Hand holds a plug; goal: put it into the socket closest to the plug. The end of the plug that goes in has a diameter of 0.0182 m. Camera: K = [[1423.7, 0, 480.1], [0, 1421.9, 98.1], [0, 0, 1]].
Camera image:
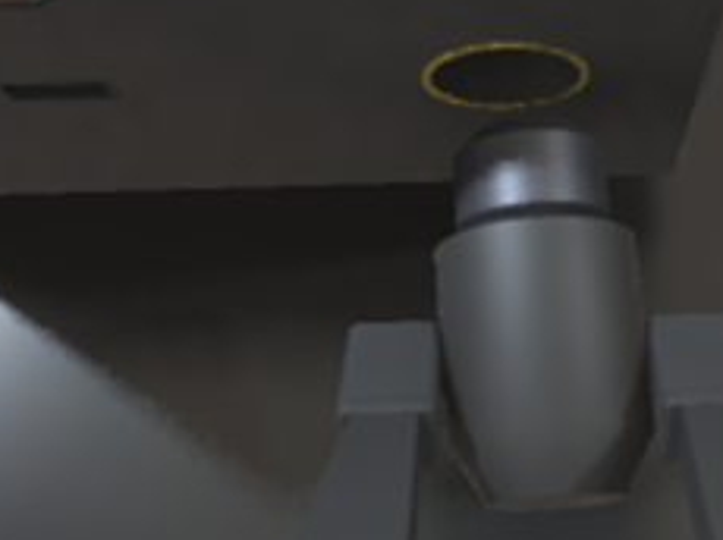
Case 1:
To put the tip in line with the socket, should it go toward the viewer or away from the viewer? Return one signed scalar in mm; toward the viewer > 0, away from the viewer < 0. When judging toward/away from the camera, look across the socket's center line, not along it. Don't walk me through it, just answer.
1

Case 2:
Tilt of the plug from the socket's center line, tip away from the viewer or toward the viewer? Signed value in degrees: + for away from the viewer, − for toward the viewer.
0

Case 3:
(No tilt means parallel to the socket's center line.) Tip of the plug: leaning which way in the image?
Left

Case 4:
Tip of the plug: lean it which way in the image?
Right

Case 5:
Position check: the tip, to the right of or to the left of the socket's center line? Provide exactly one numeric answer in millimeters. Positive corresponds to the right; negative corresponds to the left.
2

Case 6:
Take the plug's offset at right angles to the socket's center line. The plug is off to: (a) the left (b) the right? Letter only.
b

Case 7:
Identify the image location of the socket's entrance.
(505, 77)

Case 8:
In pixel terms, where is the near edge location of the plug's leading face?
(525, 116)

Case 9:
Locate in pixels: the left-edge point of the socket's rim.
(428, 79)

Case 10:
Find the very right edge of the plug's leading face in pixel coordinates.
(578, 131)

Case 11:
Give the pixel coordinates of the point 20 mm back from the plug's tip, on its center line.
(539, 296)

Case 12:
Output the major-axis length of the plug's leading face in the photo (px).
104 px

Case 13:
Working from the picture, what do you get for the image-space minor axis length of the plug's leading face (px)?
36 px

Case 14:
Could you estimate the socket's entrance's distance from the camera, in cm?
17.5 cm

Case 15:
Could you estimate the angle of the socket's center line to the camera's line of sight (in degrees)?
68 degrees

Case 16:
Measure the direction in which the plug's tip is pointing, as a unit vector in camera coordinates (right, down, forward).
[-0.07, -0.93, 0.37]

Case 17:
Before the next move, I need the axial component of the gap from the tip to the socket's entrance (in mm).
7 mm

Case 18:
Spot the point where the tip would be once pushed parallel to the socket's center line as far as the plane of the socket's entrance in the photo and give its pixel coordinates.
(523, 78)

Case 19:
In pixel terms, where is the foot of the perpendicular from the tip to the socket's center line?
(507, 133)
